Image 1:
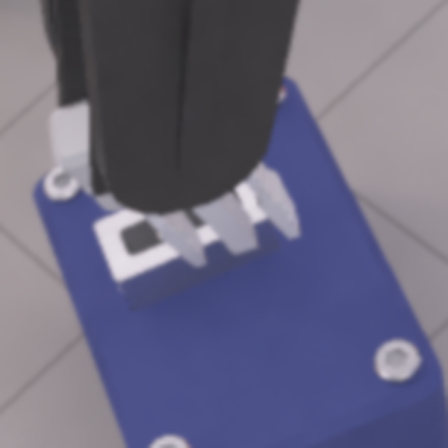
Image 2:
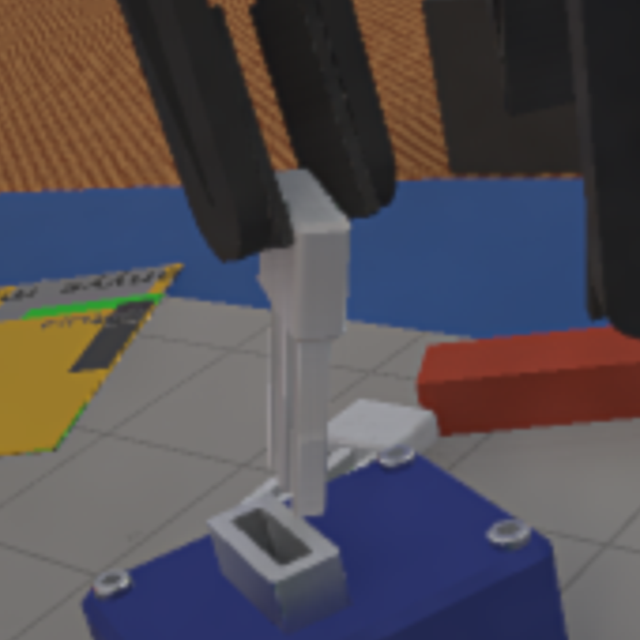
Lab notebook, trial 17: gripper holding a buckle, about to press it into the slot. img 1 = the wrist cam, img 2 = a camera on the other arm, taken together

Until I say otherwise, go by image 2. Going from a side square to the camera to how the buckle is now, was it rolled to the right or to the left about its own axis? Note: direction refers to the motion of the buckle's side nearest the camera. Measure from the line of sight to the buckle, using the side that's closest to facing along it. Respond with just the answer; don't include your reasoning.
Right
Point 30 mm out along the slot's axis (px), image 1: x=128, y=94
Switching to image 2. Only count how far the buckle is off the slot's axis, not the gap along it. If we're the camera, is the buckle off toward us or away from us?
away from us
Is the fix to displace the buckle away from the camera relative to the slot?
No
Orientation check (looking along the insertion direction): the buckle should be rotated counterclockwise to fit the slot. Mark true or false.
True
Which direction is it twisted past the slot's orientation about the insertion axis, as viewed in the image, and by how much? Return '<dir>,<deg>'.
clockwise,11
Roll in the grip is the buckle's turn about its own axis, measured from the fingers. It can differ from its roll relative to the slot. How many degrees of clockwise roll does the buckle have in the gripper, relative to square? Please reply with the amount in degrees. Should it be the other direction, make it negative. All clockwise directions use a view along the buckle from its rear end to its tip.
+12
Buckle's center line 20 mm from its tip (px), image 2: x=298, y=368
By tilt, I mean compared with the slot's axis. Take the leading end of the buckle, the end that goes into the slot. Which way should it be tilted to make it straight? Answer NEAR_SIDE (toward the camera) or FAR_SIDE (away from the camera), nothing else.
NEAR_SIDE
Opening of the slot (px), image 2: x=271, y=535
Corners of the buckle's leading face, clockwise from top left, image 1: x=188, y=237, x=293, y=204, x=300, y=235, x=194, y=267
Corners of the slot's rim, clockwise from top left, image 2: x=229, y=520, x=261, y=505, x=315, y=552, x=281, y=567
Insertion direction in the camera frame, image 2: [0.13, 0.87, 0.48]
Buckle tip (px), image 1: x=243, y=236
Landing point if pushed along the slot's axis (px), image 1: x=245, y=242
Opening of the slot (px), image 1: x=180, y=219
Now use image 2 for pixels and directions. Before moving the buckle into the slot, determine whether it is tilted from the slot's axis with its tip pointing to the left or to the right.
Left
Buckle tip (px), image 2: x=295, y=488
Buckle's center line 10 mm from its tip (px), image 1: x=223, y=213
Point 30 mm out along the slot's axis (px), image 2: x=222, y=348
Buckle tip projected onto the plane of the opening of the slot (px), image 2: x=297, y=496
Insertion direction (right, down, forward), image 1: [0.26, 0.44, 0.86]
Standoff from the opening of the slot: 1.5 mm
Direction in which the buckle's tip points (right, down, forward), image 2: [-0.11, 0.86, 0.50]
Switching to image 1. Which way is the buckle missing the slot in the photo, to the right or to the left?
It's missing it to the right.
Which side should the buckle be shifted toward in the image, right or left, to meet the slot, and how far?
Left, 7.4 mm
